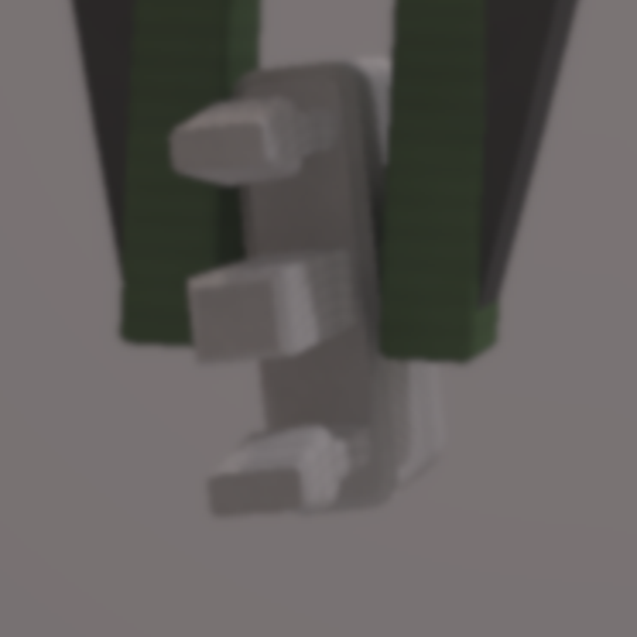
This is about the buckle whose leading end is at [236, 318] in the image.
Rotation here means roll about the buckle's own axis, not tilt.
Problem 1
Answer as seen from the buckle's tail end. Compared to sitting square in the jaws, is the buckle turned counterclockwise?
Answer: No

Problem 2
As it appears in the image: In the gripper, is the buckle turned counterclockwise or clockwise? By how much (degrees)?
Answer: Counterclockwise, 9.0 degrees

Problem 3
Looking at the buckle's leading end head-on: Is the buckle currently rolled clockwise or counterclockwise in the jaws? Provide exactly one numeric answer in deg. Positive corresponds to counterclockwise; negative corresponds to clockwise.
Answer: 9.0
